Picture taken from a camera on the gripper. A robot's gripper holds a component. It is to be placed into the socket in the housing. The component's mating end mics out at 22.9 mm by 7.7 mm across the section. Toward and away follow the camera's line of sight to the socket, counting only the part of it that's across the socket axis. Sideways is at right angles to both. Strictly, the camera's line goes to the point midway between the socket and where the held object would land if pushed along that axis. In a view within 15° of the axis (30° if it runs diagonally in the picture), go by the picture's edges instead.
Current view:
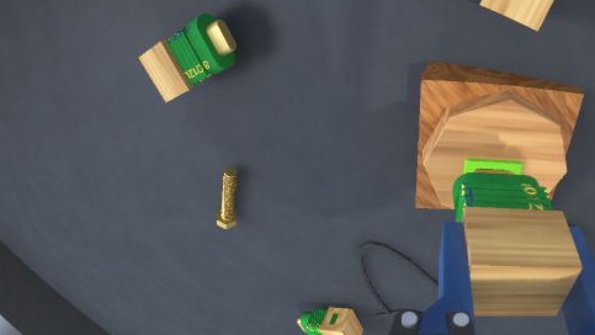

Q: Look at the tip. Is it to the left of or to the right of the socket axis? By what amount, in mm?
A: 0.0 mm
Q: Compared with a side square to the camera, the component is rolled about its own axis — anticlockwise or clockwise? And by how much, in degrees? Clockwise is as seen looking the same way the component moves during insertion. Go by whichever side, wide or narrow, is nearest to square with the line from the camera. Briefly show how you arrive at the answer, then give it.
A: Across its tip, its midline runs from [470, 175] to [514, 177]
Square to the camera, that would run from [471, 181] to [514, 171]
So it's rolled about 21° clockwise
=> 21° clockwise
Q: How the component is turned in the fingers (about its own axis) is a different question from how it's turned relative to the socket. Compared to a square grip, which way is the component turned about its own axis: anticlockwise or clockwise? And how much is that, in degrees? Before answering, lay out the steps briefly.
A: Across its tip, its midline runs from [470, 175] to [514, 177]
Square in the fingers, that would run from [470, 175] to [514, 177]
So it's rolled about 0°
=> 0°
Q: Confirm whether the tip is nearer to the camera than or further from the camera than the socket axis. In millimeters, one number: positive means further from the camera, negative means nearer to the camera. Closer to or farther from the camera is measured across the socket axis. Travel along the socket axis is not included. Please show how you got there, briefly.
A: Tip at [493, 176], socket at [492, 175]
Gap along the axis ≈ 29.8 mm
Pushed straight in, it lands at [483, 142]
Its miss has a component of 33.9 px nearer to the camera
Scale that way ≈ 1.48 px/mm
Offset = 33.9 / 1.48 = 22.9 mm
=> -22.9
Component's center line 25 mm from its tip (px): [501, 212]
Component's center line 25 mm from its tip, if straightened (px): [501, 212]
